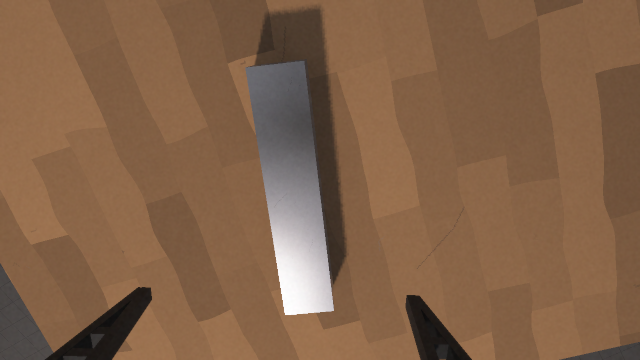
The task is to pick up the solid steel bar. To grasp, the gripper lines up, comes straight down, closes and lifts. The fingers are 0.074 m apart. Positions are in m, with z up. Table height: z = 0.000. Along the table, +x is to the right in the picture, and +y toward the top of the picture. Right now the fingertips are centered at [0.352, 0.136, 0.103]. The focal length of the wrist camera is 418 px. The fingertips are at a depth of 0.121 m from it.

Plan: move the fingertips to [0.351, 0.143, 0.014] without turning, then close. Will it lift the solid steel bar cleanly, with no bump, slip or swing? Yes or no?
Yes

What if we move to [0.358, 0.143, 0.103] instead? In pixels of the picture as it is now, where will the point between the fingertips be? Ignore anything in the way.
[300, 274]

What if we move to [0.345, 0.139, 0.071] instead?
[269, 237]
